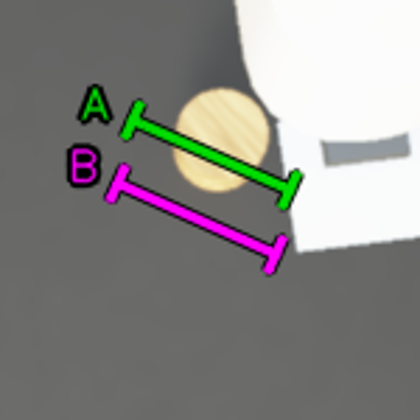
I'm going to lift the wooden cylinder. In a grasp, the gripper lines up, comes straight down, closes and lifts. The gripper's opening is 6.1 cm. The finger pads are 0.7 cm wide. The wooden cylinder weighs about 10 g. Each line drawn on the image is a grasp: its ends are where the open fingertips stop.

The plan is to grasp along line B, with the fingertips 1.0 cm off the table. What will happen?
The fingers miss it, and close on air.
